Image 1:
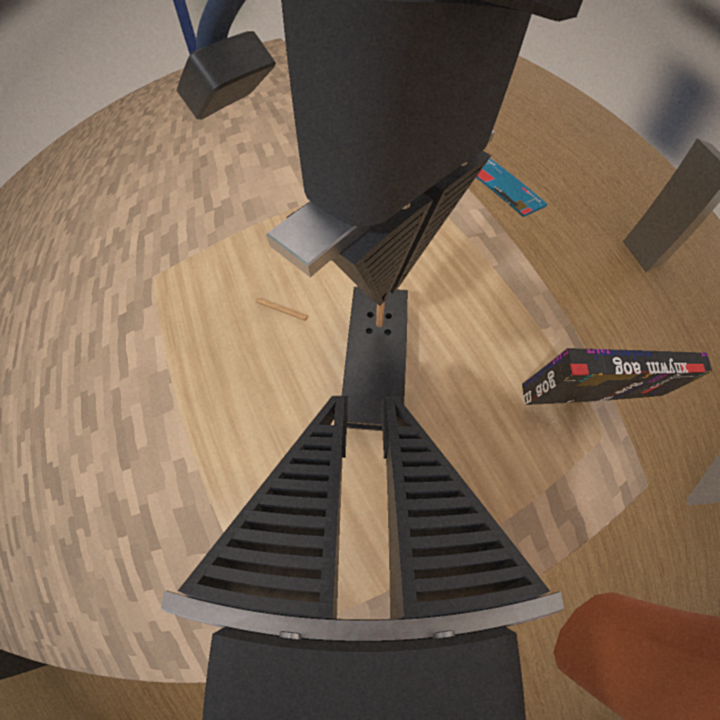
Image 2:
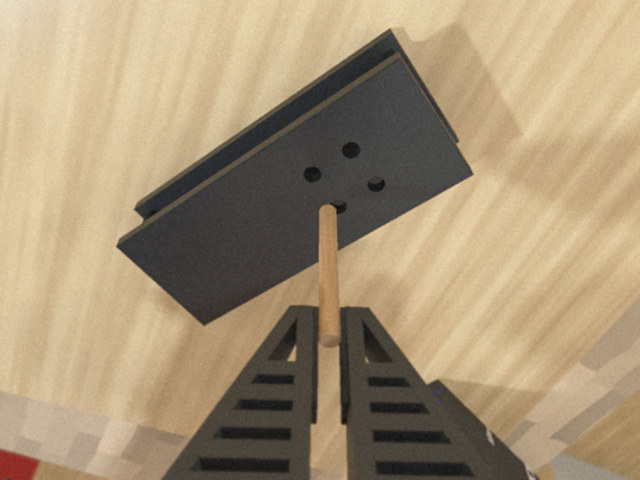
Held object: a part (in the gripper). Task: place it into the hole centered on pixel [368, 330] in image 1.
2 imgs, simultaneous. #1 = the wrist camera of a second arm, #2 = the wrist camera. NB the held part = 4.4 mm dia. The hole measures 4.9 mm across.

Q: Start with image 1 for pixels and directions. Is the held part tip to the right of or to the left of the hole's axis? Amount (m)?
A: 0.007 m right
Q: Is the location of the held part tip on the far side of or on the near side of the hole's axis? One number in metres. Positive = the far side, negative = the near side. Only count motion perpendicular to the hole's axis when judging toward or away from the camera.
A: 0.000
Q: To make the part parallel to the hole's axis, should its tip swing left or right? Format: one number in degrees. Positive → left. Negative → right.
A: 0
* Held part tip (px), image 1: (379, 324)
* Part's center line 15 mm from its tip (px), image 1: (380, 312)
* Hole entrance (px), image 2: (312, 174)
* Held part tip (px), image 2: (327, 211)
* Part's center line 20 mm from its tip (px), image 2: (328, 257)
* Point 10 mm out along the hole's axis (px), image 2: (311, 193)
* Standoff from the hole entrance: 0.010 m
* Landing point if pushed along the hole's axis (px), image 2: (327, 191)
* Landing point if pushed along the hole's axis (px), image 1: (379, 331)
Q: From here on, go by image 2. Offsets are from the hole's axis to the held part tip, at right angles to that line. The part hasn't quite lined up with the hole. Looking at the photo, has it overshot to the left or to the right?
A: It has overshot to the right.
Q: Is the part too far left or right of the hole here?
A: right
